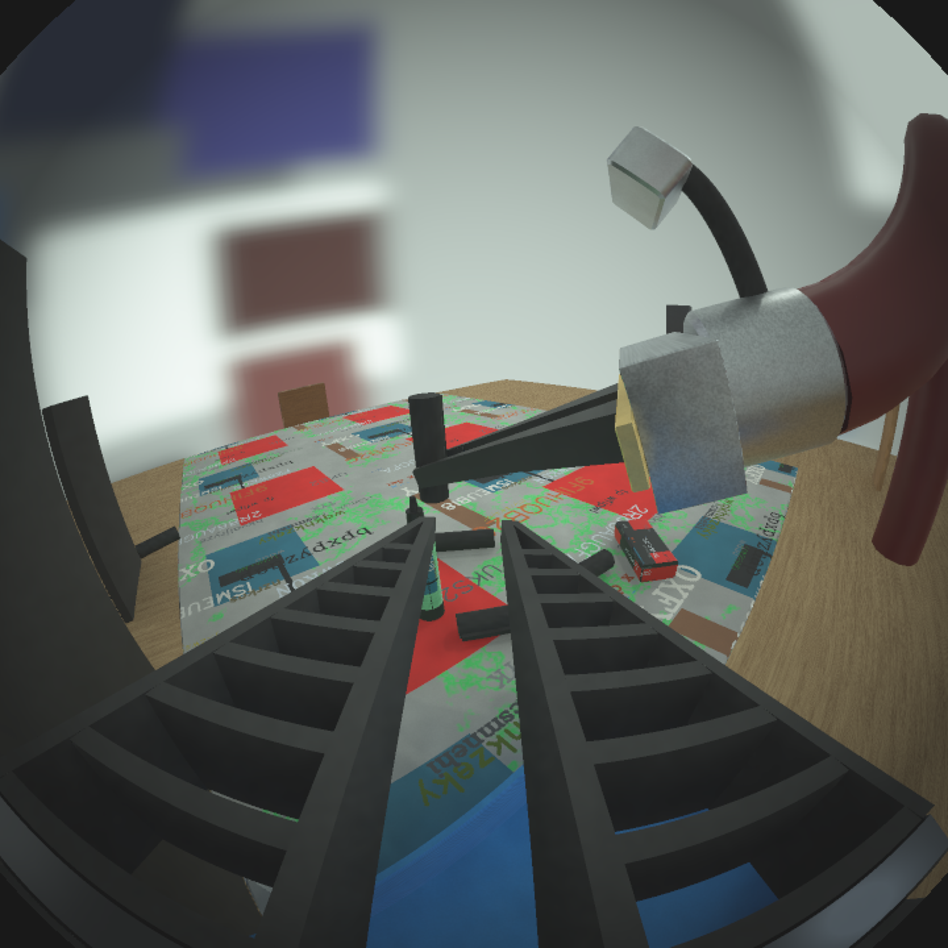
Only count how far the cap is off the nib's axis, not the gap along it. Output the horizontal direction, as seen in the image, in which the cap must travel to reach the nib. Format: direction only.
left

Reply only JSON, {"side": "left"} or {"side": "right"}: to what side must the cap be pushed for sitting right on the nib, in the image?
{"side": "left"}

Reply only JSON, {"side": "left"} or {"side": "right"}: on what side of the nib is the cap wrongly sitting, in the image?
{"side": "right"}

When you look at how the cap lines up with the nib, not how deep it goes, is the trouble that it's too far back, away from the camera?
No
